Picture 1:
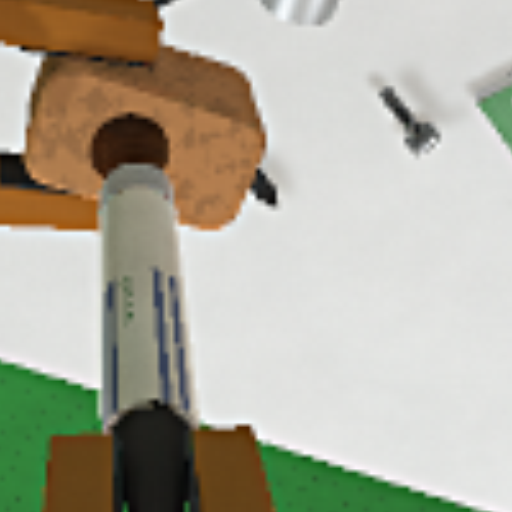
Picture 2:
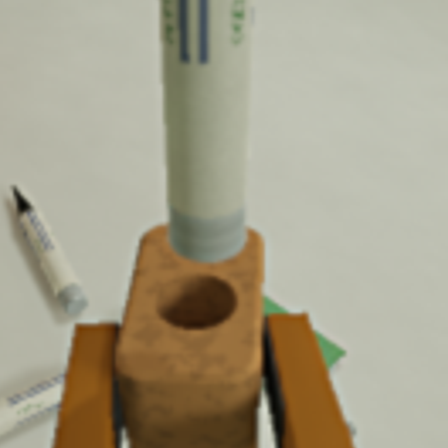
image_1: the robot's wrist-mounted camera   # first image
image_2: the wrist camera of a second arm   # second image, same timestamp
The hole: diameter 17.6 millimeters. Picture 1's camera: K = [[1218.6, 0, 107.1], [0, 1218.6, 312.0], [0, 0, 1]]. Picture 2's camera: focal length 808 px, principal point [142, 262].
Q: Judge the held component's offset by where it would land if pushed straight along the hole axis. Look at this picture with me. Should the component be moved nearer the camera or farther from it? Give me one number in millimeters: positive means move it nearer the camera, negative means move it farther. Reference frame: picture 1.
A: +3 mm
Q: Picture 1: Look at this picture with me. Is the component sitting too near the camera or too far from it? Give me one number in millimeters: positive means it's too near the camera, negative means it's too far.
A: -3 mm
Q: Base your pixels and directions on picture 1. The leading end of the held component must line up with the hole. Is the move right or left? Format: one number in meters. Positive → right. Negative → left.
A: -0.001
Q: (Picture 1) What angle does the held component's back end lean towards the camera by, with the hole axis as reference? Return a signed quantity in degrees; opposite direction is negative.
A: -1
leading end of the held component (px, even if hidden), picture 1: [136, 193]
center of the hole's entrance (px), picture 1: [129, 151]
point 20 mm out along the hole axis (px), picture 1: [132, 192]
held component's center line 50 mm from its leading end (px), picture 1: [144, 328]
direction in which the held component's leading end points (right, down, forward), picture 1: [-0.01, -0.55, 0.84]
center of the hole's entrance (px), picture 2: [195, 300]
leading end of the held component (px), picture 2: [206, 241]
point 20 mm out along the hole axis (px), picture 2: [191, 225]
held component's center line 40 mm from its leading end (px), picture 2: [206, 57]
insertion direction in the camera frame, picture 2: [0.08, 0.77, 0.64]
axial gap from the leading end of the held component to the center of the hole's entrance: 0.014 m
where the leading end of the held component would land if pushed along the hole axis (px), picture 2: [208, 295]
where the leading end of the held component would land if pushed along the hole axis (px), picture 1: [134, 164]
